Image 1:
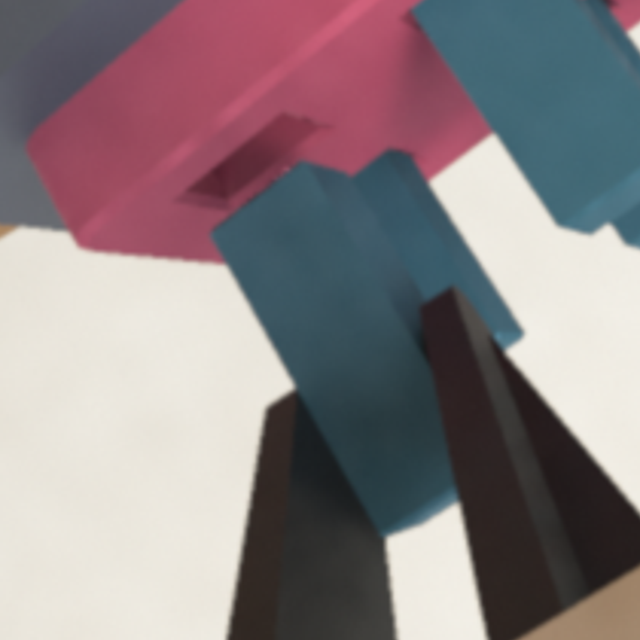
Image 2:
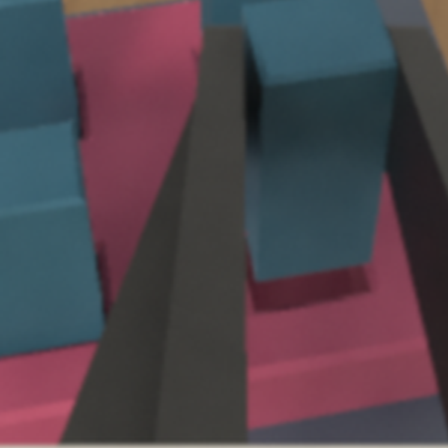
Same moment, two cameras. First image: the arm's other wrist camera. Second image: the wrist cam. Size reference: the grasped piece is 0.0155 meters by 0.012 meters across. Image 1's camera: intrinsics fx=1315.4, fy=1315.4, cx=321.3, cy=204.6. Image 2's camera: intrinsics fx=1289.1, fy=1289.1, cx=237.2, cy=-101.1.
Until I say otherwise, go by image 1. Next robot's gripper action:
It's lined up and straight, so push it straight in.
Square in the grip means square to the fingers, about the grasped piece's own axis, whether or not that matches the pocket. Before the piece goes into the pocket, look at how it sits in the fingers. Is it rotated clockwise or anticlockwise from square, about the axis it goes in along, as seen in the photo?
It's rotated anticlockwise from square.
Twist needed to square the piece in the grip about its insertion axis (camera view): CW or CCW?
CW
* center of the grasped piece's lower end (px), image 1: (276, 198)
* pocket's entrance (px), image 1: (256, 164)
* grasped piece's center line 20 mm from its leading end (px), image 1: (356, 334)
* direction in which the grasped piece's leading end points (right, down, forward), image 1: [-0.49, -0.81, 0.32]
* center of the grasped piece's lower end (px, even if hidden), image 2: (304, 235)
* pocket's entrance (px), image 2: (302, 256)
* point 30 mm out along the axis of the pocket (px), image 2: (311, 125)
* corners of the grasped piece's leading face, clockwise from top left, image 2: (245, 210), (345, 194), (364, 261), (260, 279)
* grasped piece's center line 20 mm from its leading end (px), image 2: (310, 148)
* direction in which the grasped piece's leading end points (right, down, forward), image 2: [-0.01, 0.72, 0.69]
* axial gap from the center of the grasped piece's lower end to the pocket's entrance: 5 mm
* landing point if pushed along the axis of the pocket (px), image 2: (302, 256)
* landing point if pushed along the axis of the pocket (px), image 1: (256, 164)
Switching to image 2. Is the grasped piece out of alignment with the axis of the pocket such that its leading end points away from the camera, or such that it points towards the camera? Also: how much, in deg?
0°
